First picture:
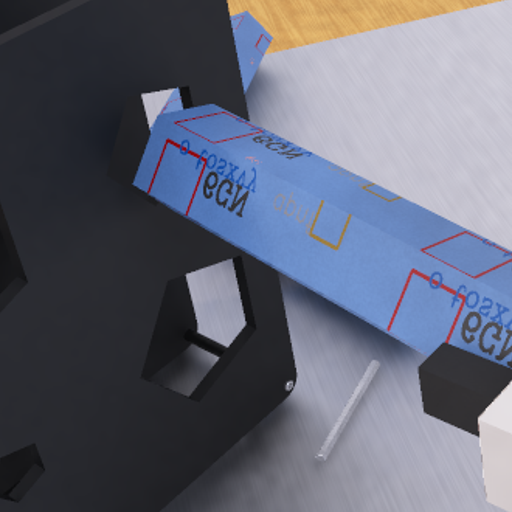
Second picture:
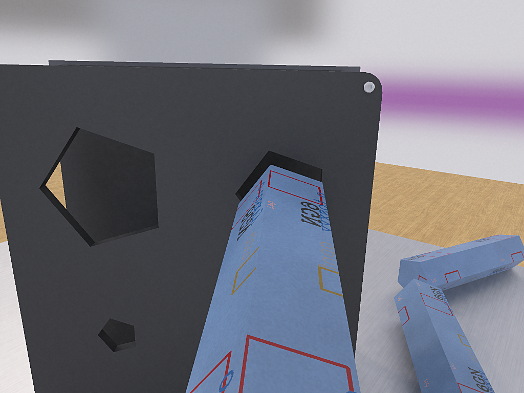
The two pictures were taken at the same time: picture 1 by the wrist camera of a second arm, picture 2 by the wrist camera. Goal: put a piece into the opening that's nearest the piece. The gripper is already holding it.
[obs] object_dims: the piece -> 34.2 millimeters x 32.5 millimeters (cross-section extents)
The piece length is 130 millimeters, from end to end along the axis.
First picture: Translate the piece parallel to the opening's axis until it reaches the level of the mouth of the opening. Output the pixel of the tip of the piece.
x=159, y=147
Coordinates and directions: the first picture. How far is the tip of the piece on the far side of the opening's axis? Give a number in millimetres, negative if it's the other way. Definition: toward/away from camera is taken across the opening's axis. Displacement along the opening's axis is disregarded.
1
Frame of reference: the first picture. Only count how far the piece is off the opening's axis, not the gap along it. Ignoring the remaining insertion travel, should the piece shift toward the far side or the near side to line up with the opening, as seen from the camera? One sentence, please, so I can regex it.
It should shift toward the near side.
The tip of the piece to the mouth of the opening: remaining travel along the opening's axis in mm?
9 mm
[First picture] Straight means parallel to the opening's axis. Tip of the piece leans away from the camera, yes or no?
No
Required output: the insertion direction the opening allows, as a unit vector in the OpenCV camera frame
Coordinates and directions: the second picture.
[0.03, -0.30, 0.95]
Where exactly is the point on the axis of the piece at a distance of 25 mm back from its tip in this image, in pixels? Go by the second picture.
x=282, y=236
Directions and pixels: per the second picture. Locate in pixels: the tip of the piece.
x=283, y=205
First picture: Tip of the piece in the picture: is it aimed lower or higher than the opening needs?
higher
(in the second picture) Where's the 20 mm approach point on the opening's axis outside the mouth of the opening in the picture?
x=283, y=211
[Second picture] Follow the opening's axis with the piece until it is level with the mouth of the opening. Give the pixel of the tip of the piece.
x=283, y=198
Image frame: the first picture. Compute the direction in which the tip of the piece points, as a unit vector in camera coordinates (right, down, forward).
[-0.77, -0.39, 0.50]
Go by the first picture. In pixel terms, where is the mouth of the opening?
x=157, y=143
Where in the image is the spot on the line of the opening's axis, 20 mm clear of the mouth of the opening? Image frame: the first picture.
x=204, y=161
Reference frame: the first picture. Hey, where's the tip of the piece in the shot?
x=180, y=155
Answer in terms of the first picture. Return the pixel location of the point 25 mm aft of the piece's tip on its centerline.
x=240, y=187
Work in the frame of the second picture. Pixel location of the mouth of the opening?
x=282, y=195
